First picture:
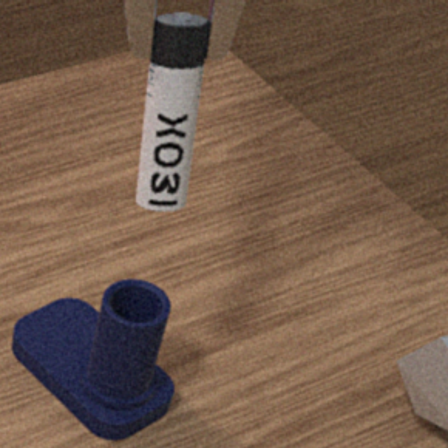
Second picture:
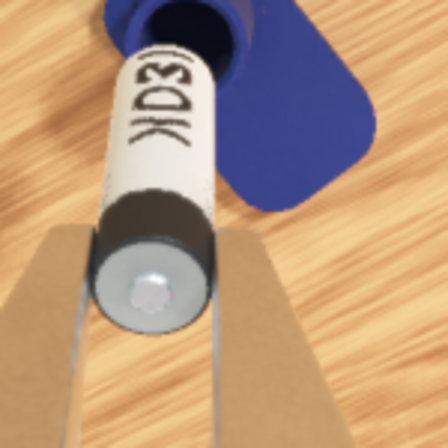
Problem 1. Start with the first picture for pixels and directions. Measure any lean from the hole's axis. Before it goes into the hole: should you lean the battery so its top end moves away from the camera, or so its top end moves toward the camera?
toward
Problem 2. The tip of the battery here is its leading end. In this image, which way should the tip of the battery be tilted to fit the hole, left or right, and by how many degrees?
Left, 7 degrees
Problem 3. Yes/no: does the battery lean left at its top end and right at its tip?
yes
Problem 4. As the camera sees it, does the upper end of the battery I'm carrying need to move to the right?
Yes
